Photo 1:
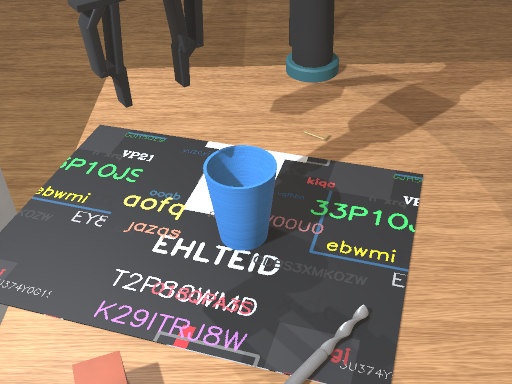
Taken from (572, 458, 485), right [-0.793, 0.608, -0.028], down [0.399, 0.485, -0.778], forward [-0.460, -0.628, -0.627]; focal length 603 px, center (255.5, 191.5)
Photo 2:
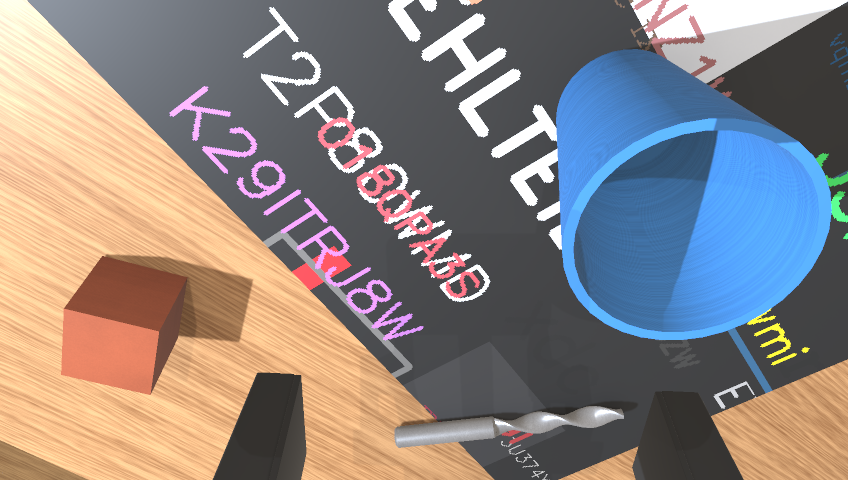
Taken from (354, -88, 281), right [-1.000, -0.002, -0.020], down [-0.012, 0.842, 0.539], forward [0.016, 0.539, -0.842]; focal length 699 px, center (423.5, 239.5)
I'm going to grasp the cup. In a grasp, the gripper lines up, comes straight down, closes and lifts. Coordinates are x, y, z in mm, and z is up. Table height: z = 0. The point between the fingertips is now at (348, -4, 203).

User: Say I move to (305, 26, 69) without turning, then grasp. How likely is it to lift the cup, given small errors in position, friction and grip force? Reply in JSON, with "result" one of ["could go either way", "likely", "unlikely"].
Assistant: {"result": "likely"}
